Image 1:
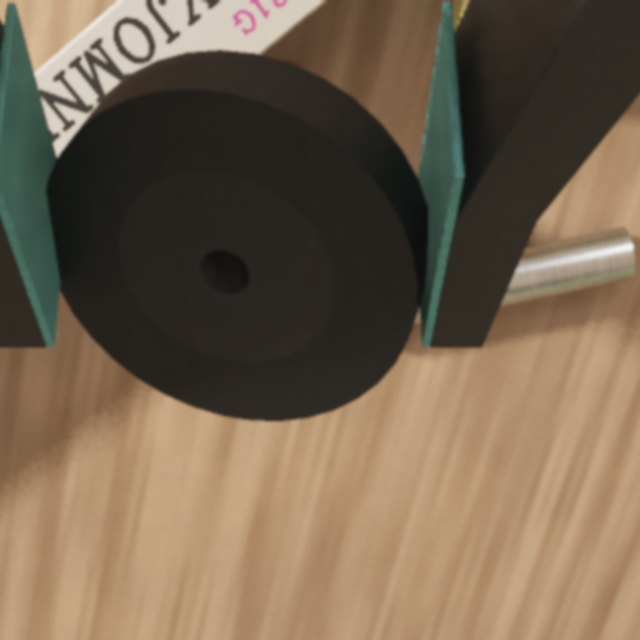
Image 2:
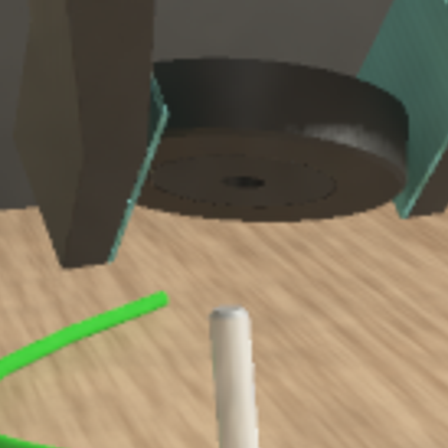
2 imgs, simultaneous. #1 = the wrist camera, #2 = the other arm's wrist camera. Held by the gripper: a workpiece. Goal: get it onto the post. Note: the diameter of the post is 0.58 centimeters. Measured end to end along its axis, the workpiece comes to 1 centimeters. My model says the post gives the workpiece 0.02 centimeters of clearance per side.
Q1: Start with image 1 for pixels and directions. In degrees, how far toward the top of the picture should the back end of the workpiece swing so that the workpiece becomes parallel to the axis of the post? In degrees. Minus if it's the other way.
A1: 19.3
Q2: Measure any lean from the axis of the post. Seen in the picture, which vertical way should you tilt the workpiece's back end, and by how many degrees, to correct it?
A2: Up, 19.3°
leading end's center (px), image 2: (243, 182)
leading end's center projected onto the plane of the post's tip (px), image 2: (252, 304)
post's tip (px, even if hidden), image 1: (282, 195)
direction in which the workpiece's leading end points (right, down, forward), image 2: [-0.03, 0.99, -0.11]
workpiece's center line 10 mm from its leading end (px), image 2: (245, 113)
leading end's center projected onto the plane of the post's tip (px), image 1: (254, 195)
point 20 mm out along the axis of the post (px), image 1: (280, 230)
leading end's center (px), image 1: (250, 225)
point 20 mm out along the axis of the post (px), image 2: (217, 167)
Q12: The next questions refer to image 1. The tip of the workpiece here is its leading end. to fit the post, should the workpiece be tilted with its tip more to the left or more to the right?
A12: left
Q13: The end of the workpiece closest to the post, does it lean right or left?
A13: It leans right.
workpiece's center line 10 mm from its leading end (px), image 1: (225, 271)
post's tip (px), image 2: (228, 308)
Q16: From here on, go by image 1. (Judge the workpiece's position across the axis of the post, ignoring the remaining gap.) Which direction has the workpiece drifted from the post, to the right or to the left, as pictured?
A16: It has drifted to the left.
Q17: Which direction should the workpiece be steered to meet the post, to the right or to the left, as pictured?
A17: It should be steered to the right.
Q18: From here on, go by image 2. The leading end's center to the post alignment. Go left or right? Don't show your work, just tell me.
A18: left
